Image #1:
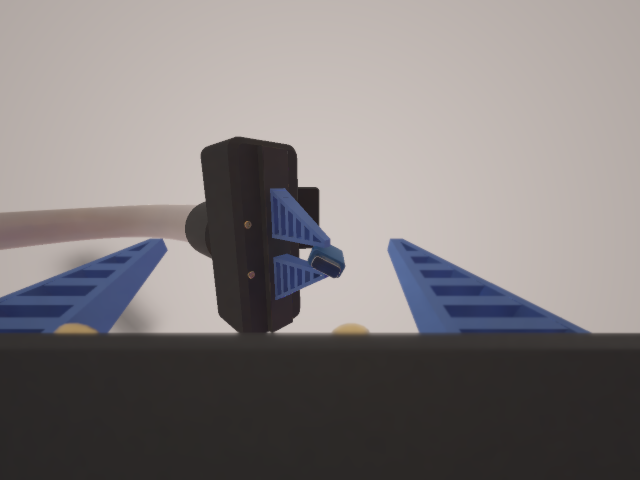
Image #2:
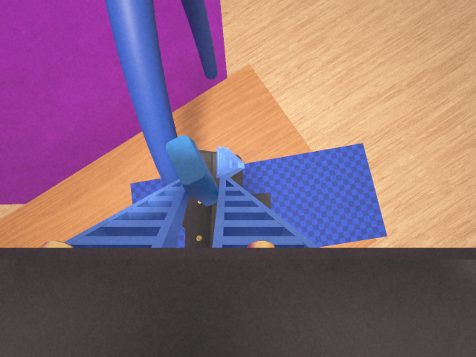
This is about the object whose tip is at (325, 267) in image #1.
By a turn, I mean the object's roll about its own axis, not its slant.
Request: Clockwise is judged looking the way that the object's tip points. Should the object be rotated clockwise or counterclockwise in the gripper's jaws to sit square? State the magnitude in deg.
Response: Clockwise, 27°

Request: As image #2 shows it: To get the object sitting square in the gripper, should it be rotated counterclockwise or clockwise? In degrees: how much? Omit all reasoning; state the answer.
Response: Clockwise, 27°

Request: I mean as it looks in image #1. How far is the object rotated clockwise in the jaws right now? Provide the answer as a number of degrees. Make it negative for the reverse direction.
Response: 27
